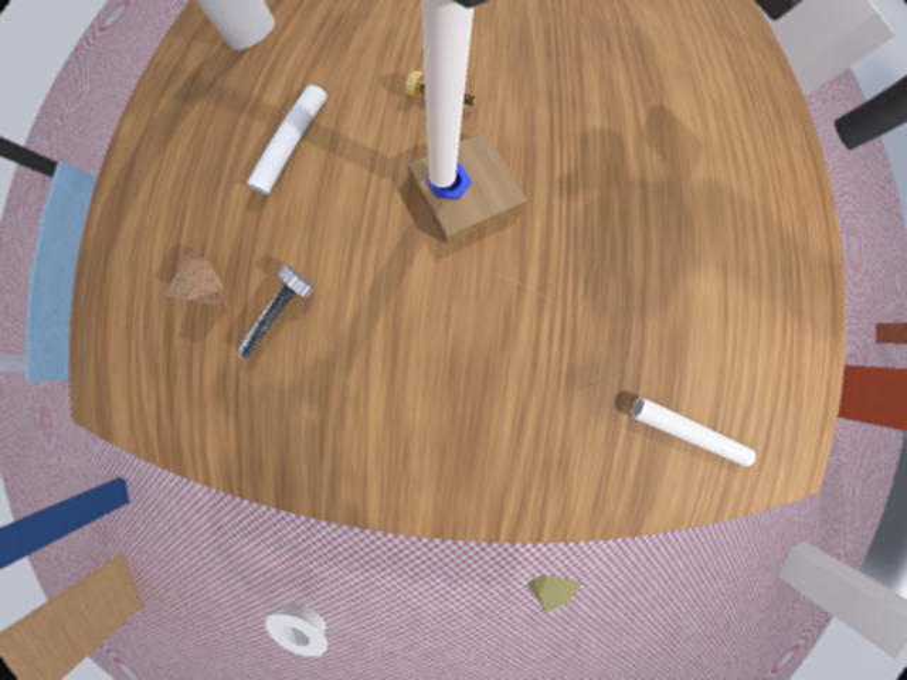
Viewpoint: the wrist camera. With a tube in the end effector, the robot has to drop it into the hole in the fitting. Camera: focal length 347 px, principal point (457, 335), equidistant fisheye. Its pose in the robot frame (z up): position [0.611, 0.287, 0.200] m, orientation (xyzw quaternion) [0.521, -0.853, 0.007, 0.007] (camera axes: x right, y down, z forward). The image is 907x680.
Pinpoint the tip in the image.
(442, 175)

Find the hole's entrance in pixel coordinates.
(449, 180)

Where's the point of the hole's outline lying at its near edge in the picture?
(449, 191)

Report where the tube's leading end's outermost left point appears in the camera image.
(429, 176)

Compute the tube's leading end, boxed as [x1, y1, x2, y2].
[429, 165, 455, 187]

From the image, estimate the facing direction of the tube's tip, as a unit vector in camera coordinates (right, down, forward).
[-0.05, 0.03, 1.00]

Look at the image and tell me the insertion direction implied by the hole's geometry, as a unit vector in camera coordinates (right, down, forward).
[-0.02, 0.00, 1.00]

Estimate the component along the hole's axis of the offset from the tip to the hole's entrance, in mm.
11 mm

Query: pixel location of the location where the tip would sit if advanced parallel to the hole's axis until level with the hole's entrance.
(442, 184)

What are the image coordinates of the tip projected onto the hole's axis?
(449, 171)

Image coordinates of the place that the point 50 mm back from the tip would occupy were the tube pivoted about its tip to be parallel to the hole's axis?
(439, 123)

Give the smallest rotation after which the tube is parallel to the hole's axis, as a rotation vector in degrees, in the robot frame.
[-2, -1, 0]

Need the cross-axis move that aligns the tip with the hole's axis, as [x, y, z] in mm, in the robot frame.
[0.6, -4.6, 0.0]

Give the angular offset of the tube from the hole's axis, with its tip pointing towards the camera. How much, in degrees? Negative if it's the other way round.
2

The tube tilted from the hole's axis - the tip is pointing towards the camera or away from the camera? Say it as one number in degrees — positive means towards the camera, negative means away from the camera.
2

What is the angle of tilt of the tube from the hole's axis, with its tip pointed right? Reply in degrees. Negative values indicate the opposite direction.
-2

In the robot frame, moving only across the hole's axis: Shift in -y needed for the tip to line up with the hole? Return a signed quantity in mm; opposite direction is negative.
5

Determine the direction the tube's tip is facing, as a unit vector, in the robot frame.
[-0.01, 0.04, -1.00]

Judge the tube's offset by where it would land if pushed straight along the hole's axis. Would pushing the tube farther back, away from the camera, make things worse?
No

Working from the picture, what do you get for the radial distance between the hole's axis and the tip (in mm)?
5 mm
